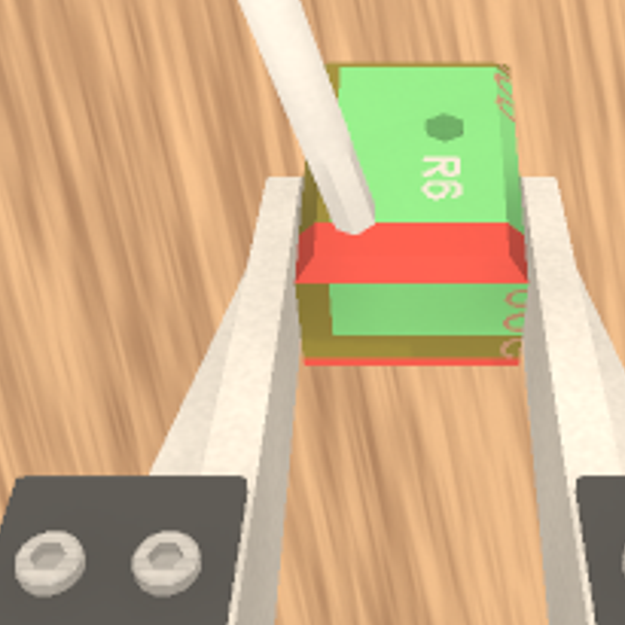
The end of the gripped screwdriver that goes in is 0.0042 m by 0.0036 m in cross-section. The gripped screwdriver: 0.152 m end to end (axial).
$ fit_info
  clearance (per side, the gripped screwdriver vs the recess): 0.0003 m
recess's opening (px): [444, 127]
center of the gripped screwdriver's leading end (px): [356, 219]
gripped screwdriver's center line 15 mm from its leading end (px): [310, 103]
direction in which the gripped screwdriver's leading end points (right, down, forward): [0.21, 0.60, 0.78]
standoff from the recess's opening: 11.3 mm
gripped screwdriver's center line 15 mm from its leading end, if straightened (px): [349, 92]
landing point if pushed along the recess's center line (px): [360, 298]
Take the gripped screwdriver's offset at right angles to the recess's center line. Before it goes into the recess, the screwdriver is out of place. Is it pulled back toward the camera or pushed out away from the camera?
Pulled back
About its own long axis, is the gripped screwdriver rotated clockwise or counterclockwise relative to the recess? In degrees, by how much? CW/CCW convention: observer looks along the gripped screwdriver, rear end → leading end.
Hard to tell from this view: somewhere between 9.0° clockwise and 19.0° counterclockwise. A closer look or another angle would help.
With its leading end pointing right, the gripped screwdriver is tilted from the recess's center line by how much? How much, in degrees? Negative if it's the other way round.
12.1
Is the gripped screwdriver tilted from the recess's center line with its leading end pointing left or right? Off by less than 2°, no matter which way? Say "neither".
right
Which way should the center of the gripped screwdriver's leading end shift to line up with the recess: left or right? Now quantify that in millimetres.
8.8 mm right
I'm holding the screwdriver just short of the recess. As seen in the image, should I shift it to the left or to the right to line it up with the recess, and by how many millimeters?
To the right, 8.8 mm
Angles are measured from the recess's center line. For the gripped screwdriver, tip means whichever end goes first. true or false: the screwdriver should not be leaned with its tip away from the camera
true
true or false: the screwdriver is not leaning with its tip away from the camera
false
